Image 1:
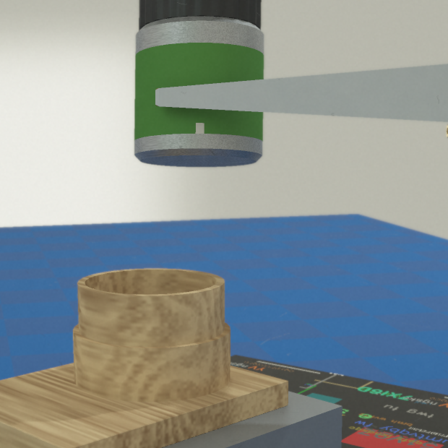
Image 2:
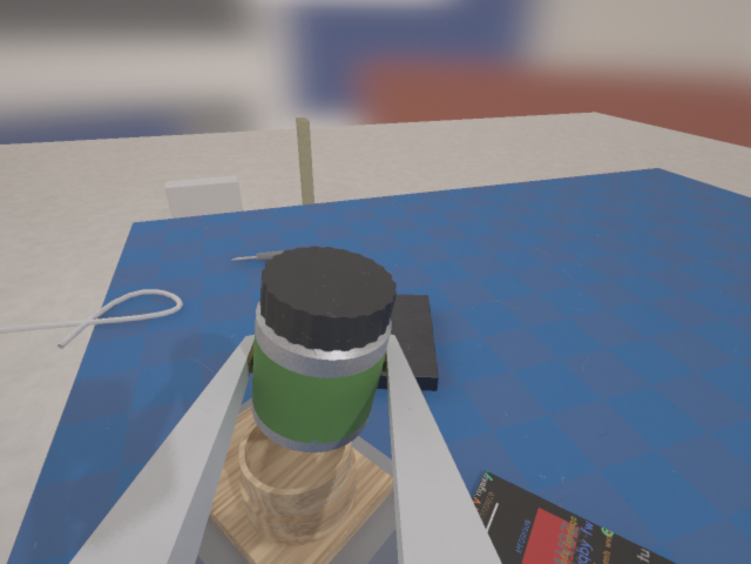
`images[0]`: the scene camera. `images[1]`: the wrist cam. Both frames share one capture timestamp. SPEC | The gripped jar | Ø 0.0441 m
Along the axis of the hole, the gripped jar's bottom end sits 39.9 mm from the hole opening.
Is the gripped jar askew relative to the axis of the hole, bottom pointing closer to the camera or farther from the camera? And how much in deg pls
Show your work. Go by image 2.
Bottom at (311, 406)
50 mm back along its center line: (328, 296)
If it were straight, that would be at (301, 293)
The difference has a component of 3.3 px closer to the camera
At about 1.68 px/mm, that's 3.3 / 1.68 = 2.0 mm
Its upper end leans asin(2.0 / 50) = 2° that way, so its bottom points farther from the camera
Answer: 2° farther
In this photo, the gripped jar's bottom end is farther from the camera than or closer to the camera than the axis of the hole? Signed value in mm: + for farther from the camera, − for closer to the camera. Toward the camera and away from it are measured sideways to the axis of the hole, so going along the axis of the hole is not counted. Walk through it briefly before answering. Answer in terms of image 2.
Image 2: bottom at (311, 406), hole at (295, 443)
Image 1: bottom at (197, 161), hole at (151, 281)
Let g be the gap along the axis, d the offset away from image 2's camera, and s the offset to the right in image 2
s ≈ 8.1 mm
In image 2 it looks 11.9 mm out along the axis: 0.64 g + 0.77 d - 0.02 s = 11.9
In image 1 it looks 41.0 mm out along the axis: 0.98 g - 0.02 d + 0.19 s = 41.0
Solving: g = 39.9 mm, d = -17.5 mm
Answer: -17.5
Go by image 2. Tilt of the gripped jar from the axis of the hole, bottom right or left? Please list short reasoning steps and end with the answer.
Bottom at (311, 406)
50 mm back along its center line: (328, 296)
If it were straight, that would be at (301, 293)
The difference has a component of 25.7 px right
At about 3.16 px/mm, that's 25.7 / 3.16 = 8.1 mm
Its upper end leans asin(8.1 / 50) = 9° that way, so its bottom points left
Answer: Left
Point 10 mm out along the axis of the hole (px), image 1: (150, 252)
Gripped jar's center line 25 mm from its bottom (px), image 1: (198, 88)
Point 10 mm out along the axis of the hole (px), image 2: (294, 428)
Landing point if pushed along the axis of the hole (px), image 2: (317, 473)
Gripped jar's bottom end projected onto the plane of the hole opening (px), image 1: (198, 275)
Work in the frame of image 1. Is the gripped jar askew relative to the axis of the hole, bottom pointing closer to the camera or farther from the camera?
Closer
